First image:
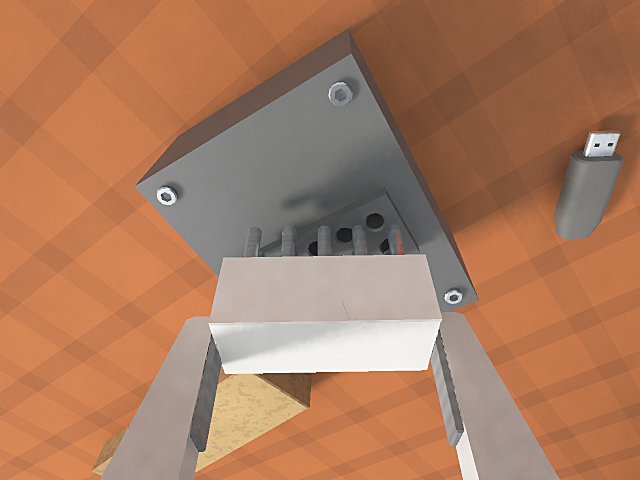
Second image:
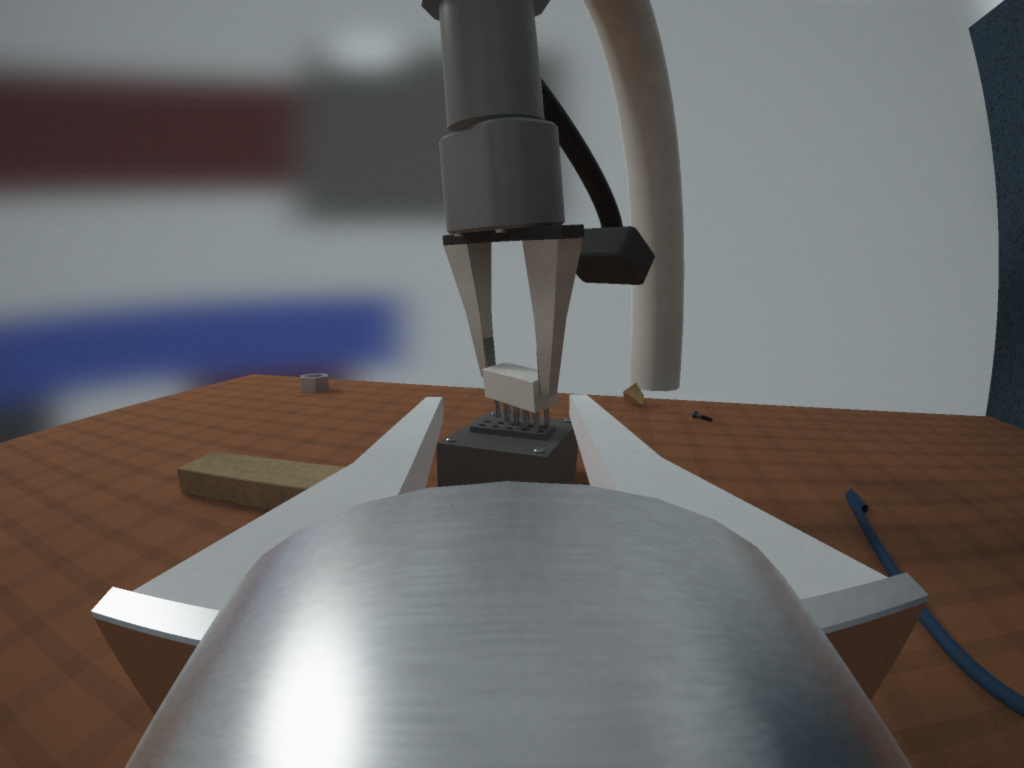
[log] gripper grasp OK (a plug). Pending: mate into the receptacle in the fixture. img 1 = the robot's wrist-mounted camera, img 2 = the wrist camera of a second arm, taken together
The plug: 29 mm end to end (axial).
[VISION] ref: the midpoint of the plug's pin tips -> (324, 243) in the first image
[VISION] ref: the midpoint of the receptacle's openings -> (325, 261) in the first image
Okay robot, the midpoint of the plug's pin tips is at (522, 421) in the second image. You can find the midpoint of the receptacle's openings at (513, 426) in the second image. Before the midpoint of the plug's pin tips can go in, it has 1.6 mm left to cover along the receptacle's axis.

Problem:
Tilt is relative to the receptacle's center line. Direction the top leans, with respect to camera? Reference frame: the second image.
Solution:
Toward the camera.
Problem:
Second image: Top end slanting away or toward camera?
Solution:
toward
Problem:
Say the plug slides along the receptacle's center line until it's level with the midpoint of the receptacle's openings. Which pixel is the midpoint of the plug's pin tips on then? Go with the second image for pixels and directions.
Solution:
(522, 424)
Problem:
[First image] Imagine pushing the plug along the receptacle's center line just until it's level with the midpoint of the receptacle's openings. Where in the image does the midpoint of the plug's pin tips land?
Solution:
(324, 239)
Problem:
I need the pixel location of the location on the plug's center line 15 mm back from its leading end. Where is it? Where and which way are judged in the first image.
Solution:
(325, 291)
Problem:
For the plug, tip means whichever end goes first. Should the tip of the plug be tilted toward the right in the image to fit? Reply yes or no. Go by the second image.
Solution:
no
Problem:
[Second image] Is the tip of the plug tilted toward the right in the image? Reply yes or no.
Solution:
yes
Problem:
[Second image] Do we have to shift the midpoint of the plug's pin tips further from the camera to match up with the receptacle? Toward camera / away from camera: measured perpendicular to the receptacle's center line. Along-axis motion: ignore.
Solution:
no
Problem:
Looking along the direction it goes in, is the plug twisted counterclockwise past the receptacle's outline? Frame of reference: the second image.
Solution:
No.
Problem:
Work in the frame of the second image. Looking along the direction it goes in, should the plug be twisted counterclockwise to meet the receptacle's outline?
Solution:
Yes.
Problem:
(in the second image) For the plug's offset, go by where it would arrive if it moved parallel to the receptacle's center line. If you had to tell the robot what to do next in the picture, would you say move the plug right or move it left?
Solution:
I'd say move it left.
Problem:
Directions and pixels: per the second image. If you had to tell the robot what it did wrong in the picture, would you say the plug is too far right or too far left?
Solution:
I'd say it's too far right.
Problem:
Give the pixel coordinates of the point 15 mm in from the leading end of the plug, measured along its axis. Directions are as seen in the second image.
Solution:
(520, 395)
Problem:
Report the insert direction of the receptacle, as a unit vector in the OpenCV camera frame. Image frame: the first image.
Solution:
[0.02, -0.56, 0.83]
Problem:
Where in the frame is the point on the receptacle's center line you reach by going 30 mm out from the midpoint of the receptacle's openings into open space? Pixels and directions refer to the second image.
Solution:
(514, 371)
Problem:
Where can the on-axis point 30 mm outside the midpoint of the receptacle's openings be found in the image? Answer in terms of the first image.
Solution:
(321, 355)
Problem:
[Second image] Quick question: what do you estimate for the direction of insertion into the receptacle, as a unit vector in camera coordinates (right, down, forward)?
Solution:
[-0.02, 0.98, 0.18]
